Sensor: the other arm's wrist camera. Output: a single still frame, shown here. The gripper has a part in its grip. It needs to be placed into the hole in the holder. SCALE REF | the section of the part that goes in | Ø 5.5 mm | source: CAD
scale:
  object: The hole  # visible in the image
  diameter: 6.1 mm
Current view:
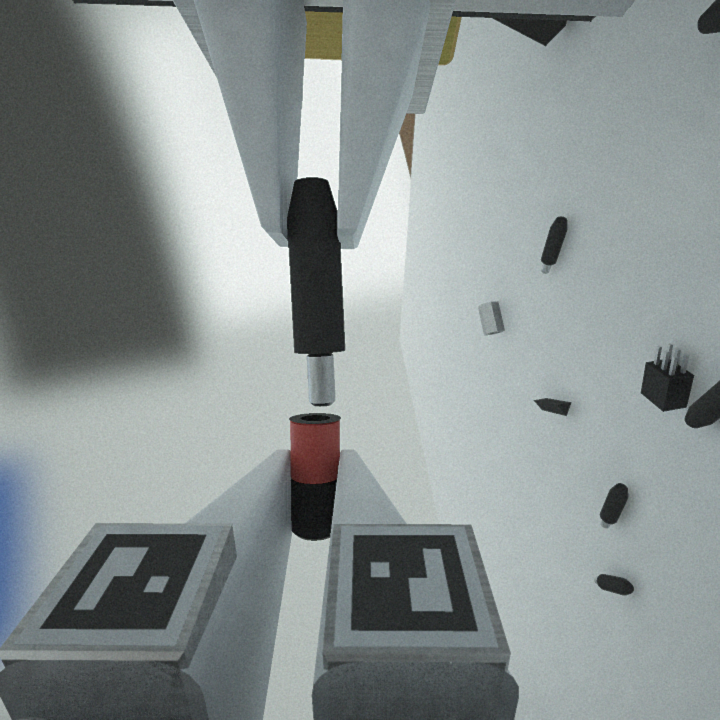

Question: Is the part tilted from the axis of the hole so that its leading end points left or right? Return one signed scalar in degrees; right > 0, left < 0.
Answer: +2
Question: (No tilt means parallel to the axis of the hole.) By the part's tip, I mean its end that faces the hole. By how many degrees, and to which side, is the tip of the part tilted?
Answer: 2° to the right
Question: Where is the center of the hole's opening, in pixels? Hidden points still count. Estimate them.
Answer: (315, 418)
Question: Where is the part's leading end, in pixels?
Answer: (322, 404)
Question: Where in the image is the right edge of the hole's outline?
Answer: (330, 417)
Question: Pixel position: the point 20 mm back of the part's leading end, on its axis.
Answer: (317, 306)
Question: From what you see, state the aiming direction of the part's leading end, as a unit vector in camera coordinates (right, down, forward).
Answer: [0.04, 0.99, 0.10]
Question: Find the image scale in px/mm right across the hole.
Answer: 4.9
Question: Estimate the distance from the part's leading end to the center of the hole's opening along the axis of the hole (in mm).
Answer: 2.8
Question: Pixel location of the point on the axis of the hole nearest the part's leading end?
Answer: (315, 404)
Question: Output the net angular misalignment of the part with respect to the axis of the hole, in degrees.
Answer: 3
